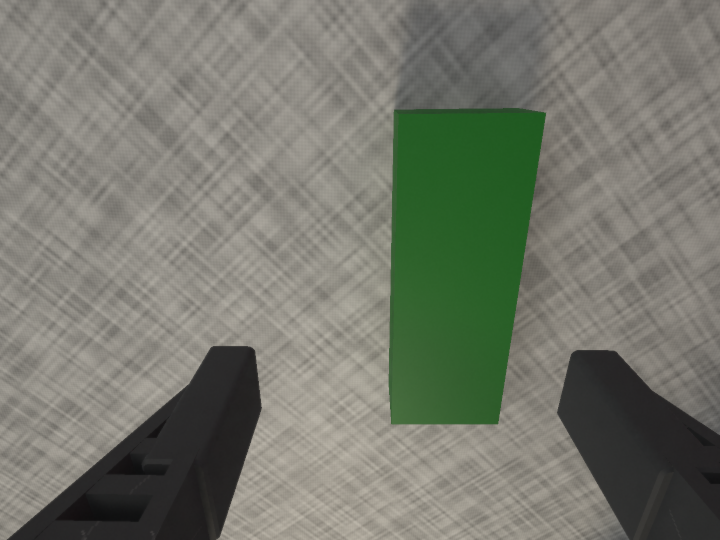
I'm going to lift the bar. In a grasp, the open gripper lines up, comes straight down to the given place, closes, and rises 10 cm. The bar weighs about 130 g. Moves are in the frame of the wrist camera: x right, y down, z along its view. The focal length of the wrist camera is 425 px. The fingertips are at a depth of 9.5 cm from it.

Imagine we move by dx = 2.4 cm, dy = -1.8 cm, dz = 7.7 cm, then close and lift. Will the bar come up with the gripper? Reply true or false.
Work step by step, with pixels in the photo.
Open fingertips: (362, 285) and (530, 287)
Their height above the table: 0.7 cm
Way in: clear.
The fingers overlap it by 1.9 cm from their tips.
Width at the pads: 4.4 cm
Once gripped, the pads press on it head-on.
Weight: about 130 g
Center of mass: (449, 278), 0.6 cm horizontally from the middle of where it's gripped
The pads can hold that.
Answer: true
